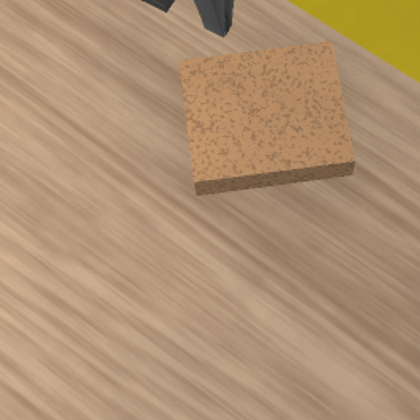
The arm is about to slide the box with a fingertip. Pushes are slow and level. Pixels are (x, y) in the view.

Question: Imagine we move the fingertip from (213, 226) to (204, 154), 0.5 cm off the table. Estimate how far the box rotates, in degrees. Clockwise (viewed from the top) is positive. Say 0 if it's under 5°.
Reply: 22
